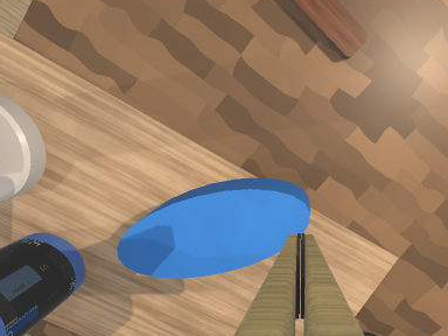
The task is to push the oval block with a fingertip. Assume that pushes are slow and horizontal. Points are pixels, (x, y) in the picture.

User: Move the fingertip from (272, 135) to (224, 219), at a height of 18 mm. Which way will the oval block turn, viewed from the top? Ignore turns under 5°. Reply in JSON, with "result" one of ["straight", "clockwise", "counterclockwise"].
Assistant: {"result": "clockwise"}
